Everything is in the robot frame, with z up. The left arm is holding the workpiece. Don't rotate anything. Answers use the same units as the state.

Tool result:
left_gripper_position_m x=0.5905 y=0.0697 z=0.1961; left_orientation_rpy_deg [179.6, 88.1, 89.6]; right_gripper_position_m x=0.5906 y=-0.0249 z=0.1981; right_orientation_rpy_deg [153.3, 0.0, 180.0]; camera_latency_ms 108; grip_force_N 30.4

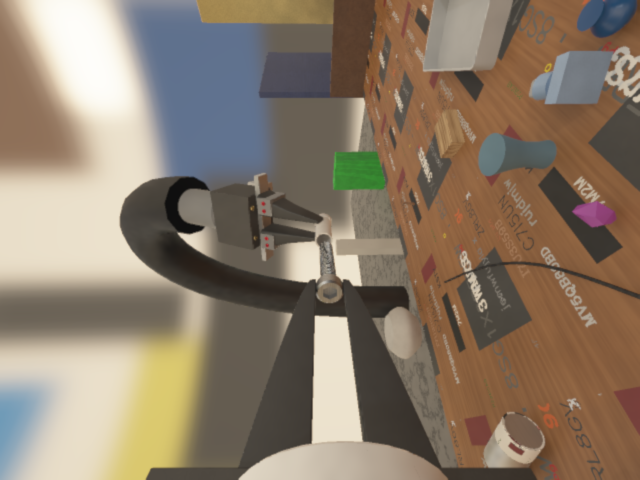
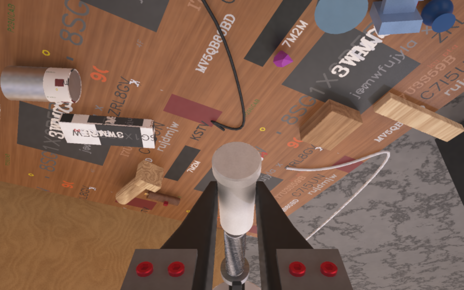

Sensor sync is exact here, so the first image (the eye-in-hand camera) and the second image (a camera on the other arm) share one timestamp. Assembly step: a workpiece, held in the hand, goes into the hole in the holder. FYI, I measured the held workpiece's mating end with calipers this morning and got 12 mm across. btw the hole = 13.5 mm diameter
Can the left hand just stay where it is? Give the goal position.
x=0.5905 y=0.0697 z=0.1961
